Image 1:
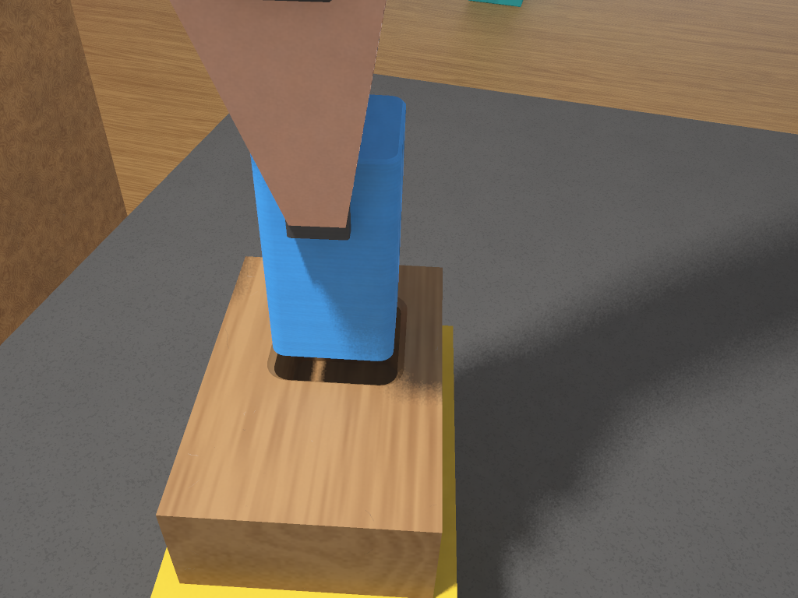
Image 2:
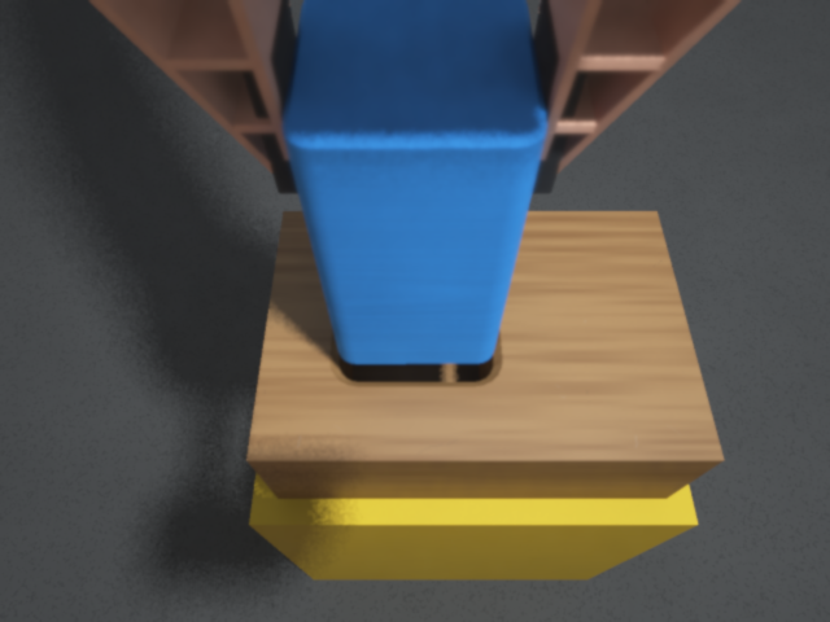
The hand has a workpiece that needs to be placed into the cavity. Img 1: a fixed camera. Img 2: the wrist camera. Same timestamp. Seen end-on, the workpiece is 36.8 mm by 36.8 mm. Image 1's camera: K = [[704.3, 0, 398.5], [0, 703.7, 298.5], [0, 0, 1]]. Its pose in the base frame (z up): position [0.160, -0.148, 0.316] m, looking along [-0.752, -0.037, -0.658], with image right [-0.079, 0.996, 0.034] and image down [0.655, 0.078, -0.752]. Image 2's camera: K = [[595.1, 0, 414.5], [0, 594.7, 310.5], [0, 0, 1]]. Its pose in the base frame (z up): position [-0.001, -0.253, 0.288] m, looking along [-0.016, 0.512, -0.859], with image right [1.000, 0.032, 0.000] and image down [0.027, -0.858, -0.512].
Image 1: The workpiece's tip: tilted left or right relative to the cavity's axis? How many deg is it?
0 deg

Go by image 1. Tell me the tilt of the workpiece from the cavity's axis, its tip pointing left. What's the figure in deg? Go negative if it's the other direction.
0

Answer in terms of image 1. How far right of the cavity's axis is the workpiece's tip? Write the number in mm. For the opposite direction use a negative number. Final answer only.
-0.5

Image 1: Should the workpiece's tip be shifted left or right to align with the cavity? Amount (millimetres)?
0.5 mm right

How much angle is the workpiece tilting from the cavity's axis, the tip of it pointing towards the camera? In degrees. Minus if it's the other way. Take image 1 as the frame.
0
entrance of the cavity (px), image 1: [340, 334]
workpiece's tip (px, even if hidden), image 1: [338, 319]
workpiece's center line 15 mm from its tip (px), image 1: [337, 283]
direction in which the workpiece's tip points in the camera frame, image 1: [-0.03, 0.76, 0.65]
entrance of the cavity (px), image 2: [416, 310]
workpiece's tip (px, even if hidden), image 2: [416, 298]
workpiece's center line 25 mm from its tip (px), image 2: [415, 236]
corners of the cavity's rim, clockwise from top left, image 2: [345, 250], [486, 250], [496, 379], [336, 379]
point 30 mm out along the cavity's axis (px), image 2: [416, 239]
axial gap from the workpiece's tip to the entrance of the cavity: 6.7 mm
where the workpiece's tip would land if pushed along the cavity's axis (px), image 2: [416, 312]
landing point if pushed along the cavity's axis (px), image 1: [338, 334]
